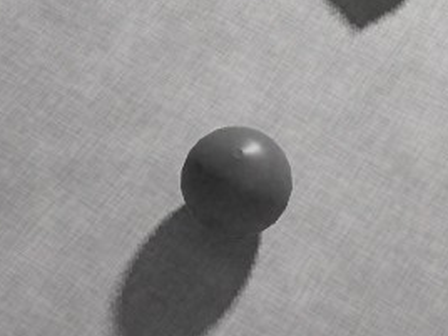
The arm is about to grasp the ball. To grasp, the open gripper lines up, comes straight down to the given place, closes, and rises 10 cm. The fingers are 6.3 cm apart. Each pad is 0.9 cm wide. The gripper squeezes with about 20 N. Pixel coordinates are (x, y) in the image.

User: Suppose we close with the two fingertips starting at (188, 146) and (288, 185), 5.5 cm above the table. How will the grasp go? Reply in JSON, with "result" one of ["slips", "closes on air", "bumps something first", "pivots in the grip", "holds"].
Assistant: {"result": "slips"}
